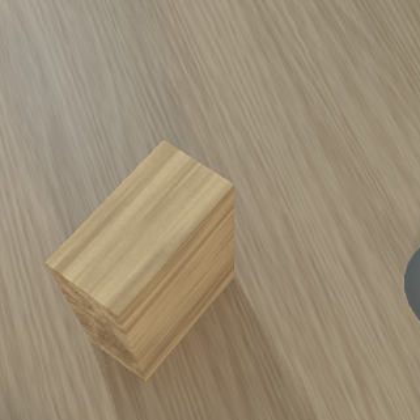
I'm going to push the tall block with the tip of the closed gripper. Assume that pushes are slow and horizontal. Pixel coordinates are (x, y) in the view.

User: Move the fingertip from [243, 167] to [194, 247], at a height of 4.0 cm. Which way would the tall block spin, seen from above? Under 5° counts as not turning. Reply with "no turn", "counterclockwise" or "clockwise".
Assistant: clockwise
